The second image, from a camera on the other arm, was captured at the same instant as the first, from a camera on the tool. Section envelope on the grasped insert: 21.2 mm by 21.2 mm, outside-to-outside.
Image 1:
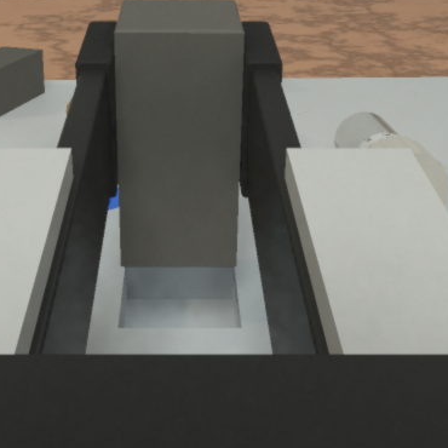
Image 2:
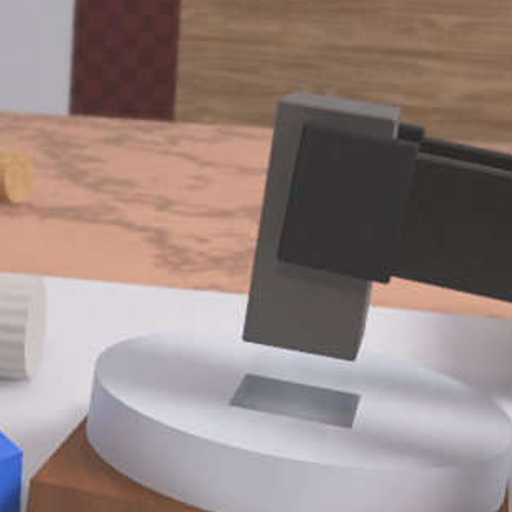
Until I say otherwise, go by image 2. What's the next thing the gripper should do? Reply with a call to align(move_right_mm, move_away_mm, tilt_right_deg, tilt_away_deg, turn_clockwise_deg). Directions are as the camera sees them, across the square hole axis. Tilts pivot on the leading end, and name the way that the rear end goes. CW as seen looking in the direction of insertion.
align(0.3, 0.2, 0, 0, 0)

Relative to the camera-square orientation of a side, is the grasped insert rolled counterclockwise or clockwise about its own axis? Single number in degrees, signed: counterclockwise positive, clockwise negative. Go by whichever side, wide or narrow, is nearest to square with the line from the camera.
-4
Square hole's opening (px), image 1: (179, 291)
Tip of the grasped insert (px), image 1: (178, 237)
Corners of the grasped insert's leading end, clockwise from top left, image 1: (130, 212), (227, 212), (233, 267), (123, 266)
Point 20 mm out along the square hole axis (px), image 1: (179, 203)
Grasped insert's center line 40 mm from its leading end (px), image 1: (179, 42)
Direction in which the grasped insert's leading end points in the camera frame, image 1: [0.00, 0.94, 0.35]
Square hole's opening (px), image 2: (296, 400)
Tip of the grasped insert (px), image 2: (304, 338)
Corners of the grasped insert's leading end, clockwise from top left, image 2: (259, 317), (361, 336), (352, 361), (244, 341)
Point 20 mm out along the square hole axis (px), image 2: (312, 298)
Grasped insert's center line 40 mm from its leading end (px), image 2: (337, 131)
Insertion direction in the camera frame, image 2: [-0.15, 0.98, 0.16]
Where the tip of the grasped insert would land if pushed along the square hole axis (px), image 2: (294, 400)
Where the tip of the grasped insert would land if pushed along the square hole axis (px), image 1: (178, 290)
